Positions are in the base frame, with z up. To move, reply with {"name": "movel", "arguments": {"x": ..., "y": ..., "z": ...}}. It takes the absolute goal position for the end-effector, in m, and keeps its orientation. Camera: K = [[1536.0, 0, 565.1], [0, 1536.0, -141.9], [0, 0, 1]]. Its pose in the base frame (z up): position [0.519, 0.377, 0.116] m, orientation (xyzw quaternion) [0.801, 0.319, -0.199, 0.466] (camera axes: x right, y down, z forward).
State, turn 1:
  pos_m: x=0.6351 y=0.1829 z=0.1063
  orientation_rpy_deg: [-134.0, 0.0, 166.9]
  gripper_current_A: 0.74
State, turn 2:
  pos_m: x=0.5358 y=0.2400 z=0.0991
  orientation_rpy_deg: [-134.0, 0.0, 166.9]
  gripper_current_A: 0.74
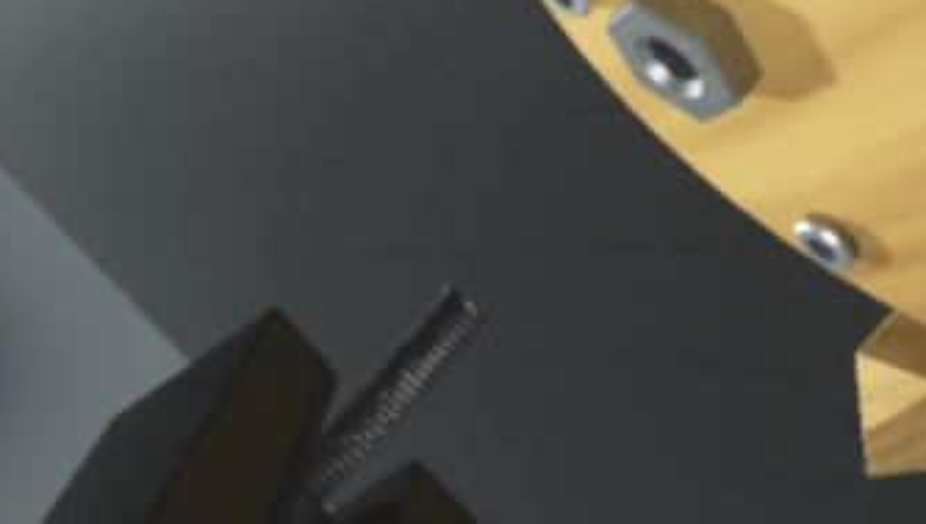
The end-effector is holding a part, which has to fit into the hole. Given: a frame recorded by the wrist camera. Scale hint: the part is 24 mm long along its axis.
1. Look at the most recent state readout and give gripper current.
0.74 A

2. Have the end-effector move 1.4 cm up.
{"name": "movel", "arguments": {"x": 0.5358, "y": 0.2400, "z": 0.1131}}

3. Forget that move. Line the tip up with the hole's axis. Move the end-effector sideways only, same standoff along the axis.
{"name": "movel", "arguments": {"x": 0.5357, "y": 0.2395, "z": 0.0991}}
